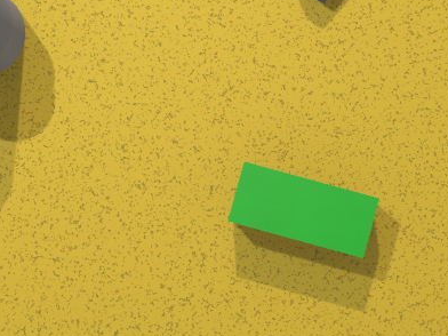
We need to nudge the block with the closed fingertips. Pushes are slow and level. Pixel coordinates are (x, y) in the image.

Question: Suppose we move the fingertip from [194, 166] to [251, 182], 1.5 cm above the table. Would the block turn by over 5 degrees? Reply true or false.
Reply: false
